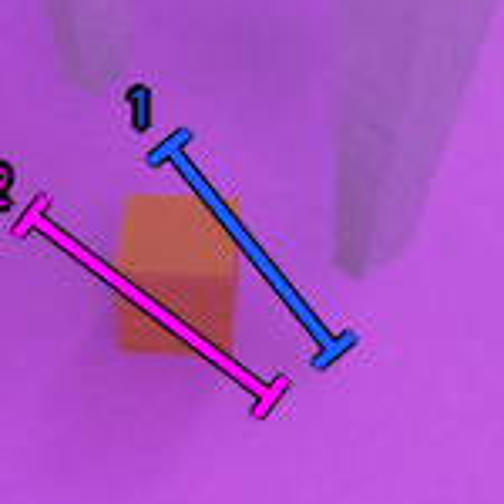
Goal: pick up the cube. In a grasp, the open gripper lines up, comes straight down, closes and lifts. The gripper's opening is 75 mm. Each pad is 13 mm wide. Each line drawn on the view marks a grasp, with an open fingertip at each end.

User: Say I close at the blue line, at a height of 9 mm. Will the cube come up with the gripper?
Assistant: No.
